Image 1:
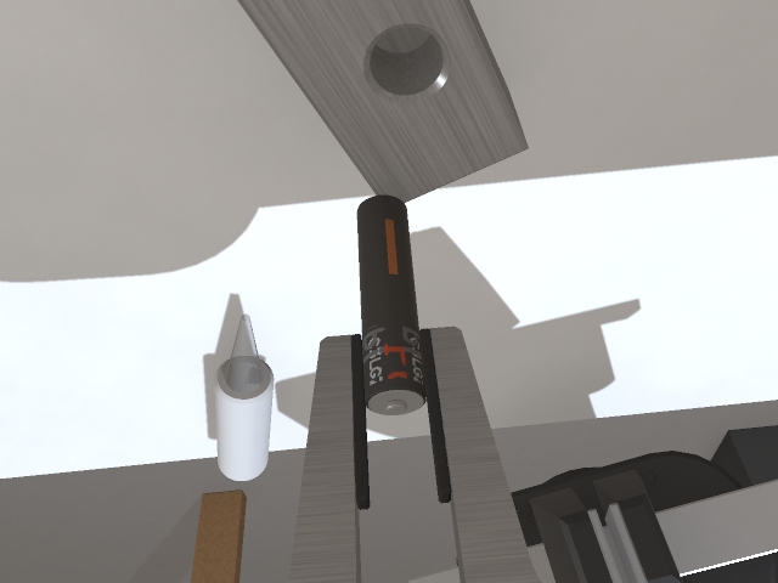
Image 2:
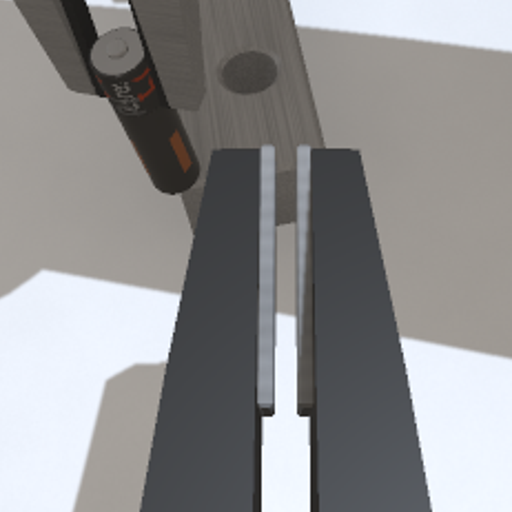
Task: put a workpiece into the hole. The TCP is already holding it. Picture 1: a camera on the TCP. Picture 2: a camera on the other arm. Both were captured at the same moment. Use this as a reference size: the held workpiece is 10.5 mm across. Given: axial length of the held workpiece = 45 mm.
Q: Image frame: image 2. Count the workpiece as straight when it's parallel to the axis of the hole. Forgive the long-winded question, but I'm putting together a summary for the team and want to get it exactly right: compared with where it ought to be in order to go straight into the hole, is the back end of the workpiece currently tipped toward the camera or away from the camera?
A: Toward
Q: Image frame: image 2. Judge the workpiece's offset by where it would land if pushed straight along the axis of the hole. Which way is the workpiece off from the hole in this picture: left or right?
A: left
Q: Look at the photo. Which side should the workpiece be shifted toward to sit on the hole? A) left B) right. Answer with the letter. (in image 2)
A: B
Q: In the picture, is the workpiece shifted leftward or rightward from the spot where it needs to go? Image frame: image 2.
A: It's shifted leftward.
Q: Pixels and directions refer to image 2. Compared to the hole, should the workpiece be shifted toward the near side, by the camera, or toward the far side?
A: Toward the far side, 24.4 mm.
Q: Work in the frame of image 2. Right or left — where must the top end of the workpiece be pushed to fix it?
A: It must be pushed to the right.
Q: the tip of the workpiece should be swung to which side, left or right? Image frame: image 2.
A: left
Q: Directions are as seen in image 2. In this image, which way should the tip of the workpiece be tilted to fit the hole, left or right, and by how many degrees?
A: Left, 4 degrees
